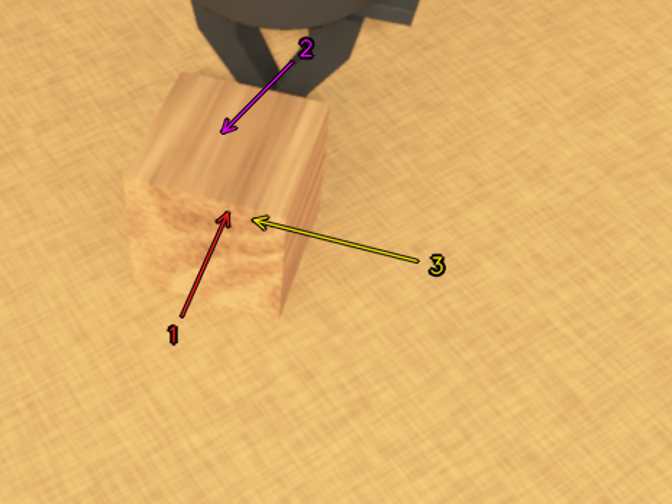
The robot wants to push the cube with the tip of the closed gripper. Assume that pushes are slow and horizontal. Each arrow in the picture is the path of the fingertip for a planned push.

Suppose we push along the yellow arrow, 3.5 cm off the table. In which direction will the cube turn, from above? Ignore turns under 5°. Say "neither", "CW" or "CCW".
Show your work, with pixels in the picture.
The push goes from [417, 261] to [254, 220].
In the picture, it goes mostly left.
The center of mass is at [229, 194]. Projected to the push's height, it's at [229, 174].
The push's line passes below the center of mass.
Pushing left, below the center of mass, turns it clockwise.
Answer: CW
